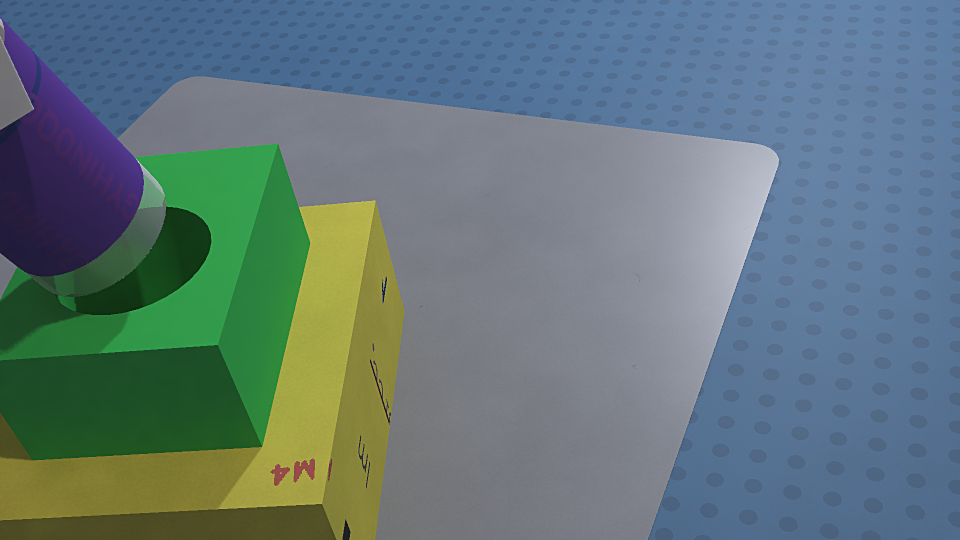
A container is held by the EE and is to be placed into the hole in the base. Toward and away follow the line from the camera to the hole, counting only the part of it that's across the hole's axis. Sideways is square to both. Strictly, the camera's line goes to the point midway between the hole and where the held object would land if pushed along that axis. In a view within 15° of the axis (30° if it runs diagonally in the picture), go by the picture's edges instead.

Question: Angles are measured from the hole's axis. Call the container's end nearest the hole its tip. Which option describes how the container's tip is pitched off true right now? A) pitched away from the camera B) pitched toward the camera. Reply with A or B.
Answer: A
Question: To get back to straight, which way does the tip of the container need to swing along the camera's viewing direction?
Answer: Toward the camera
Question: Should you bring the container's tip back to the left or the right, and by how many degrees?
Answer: The left, 16°
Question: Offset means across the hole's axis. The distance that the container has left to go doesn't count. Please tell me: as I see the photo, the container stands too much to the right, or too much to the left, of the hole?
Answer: Too much to the left
